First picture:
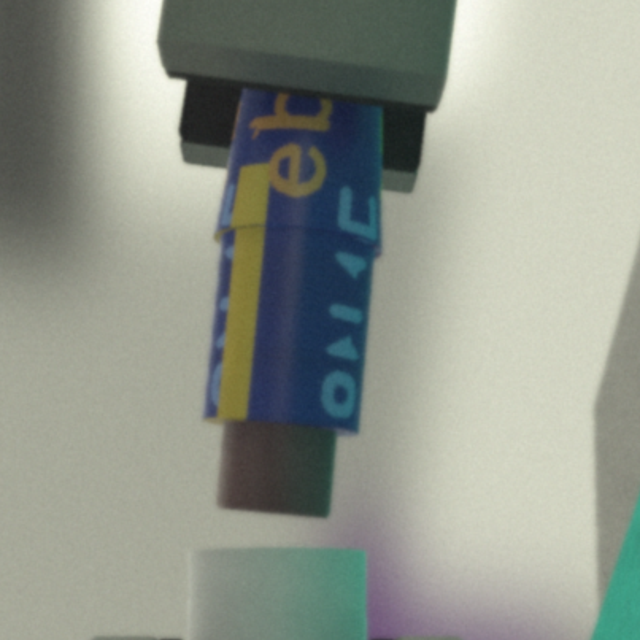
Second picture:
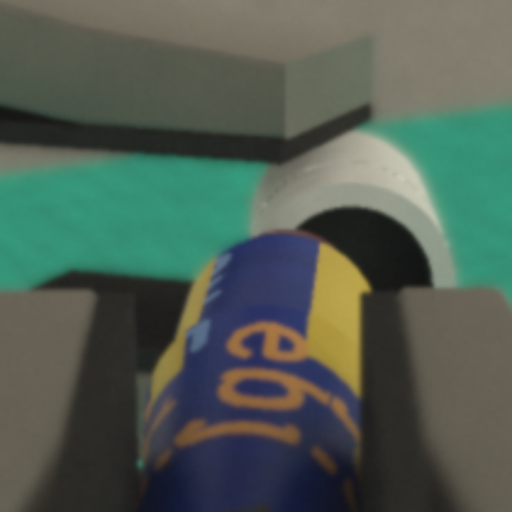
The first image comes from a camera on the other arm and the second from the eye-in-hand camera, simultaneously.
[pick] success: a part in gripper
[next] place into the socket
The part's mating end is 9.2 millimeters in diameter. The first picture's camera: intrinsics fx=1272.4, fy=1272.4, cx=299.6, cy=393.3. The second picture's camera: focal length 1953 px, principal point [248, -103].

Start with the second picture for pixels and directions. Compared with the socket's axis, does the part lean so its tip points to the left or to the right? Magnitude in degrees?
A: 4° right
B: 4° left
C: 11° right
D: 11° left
A
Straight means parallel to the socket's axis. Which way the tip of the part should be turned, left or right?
It should be turned to the left.
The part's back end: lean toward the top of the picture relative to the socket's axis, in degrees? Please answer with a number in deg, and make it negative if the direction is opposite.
-6
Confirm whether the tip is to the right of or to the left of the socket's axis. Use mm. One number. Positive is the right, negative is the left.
-4
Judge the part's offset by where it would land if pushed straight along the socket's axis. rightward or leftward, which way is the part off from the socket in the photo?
leftward
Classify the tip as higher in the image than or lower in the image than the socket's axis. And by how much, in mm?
0 mm
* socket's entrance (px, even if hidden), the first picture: [277, 551]
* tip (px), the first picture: [272, 513]
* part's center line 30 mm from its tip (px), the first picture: [307, 144]
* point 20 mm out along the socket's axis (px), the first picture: [277, 313]
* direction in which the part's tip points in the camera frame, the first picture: [-0.09, 0.99, -0.11]
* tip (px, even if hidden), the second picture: [287, 292]
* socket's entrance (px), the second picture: [351, 287]
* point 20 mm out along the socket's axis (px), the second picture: [363, 369]
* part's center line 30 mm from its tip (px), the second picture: [254, 486]
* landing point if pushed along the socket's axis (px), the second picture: [287, 282]
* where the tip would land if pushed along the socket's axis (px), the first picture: [272, 549]
